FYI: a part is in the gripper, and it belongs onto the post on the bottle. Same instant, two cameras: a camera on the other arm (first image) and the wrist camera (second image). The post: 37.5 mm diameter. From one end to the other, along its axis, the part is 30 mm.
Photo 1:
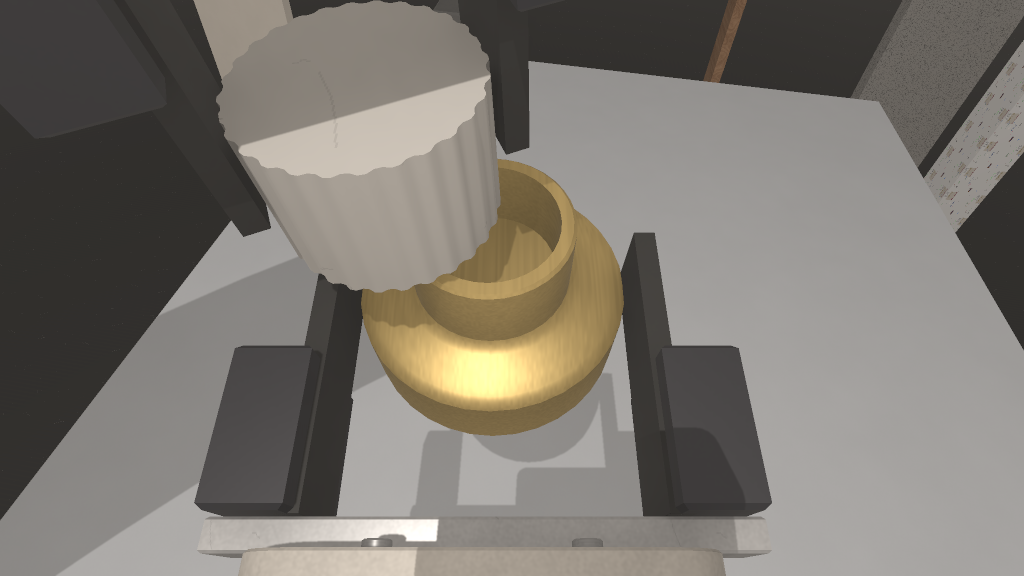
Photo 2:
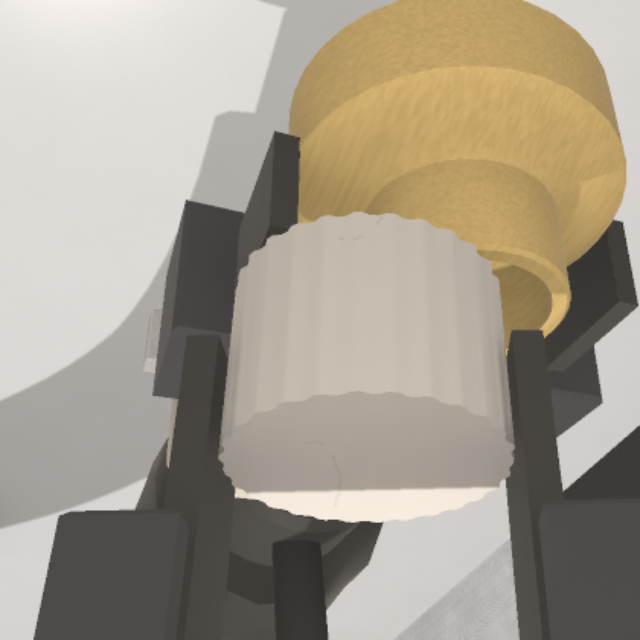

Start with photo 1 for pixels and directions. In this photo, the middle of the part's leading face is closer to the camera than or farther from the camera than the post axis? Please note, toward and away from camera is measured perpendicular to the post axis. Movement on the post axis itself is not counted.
farther
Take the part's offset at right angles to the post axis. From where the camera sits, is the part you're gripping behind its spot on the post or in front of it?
Behind
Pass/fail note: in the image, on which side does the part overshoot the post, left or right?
Left
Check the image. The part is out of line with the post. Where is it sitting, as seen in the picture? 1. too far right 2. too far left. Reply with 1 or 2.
2
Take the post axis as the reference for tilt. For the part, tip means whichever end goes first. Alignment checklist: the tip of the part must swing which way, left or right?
left
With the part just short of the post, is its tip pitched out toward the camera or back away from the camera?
Out toward the camera
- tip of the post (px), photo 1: (489, 221)
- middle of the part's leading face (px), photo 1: (395, 202)
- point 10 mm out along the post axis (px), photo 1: (487, 189)
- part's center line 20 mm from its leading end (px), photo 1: (371, 127)
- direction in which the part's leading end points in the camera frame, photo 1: [0.04, 0.54, 0.84]
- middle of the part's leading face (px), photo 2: (369, 302)
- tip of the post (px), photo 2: (467, 313)
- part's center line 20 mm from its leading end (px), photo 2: (369, 406)
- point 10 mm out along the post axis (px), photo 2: (471, 360)
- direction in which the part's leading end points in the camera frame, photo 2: [-0.03, -0.86, 0.51]
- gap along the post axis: 3.5 mm
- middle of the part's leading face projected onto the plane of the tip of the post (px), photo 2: (369, 286)
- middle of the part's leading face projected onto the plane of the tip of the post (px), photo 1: (398, 213)
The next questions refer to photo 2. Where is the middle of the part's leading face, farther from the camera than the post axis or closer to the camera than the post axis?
closer
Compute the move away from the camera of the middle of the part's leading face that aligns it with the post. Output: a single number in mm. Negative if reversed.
10.0
